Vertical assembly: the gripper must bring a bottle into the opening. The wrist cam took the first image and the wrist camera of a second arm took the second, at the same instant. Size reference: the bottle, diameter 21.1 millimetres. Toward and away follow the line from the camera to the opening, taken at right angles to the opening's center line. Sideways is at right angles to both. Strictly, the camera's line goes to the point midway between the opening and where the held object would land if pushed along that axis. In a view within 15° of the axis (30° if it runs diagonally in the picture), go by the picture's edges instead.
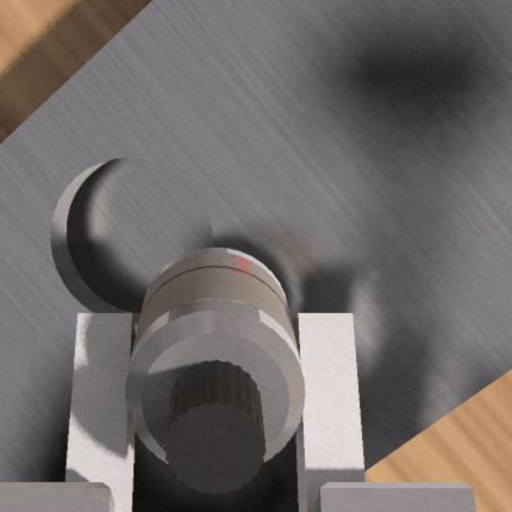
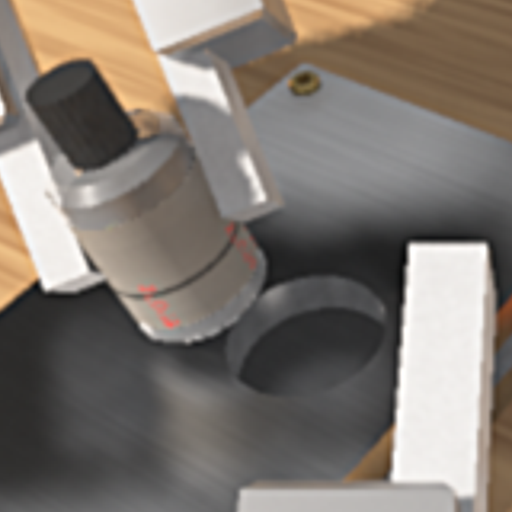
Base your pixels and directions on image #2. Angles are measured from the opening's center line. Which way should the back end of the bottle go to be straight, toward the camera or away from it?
Toward the camera, by 7°.
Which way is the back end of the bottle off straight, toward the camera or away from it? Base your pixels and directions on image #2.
Away from the camera, by 7°.
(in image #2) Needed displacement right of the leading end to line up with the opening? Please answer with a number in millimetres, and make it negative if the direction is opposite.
12
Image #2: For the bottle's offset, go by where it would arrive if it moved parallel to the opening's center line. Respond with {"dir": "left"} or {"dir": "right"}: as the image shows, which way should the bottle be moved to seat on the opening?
{"dir": "right"}
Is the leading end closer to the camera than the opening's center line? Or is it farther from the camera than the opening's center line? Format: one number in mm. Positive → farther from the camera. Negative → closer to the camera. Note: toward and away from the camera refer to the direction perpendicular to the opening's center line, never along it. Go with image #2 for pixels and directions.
12
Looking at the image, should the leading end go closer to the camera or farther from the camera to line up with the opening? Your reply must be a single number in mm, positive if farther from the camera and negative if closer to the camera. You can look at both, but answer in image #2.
-12
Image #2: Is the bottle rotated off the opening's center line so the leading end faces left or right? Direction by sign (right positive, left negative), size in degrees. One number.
10
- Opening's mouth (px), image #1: (130, 242)
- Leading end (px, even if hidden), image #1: (215, 314)
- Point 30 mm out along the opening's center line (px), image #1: (63, 280)
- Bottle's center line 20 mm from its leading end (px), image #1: (215, 364)
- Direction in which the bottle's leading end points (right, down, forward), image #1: [0.00, -0.33, 0.94]
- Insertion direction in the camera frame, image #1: [0.19, -0.23, 0.96]
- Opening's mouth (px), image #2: (306, 334)
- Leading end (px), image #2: (209, 299)
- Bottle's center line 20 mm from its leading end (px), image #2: (146, 207)
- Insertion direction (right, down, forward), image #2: [0.08, 0.70, 0.71]
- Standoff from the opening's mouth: 3 mm
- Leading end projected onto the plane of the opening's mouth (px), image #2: (215, 314)
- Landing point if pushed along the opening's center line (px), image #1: (219, 309)
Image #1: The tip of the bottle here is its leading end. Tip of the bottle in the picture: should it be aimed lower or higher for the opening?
lower
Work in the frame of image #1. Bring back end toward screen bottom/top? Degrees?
Toward screen top, 6°
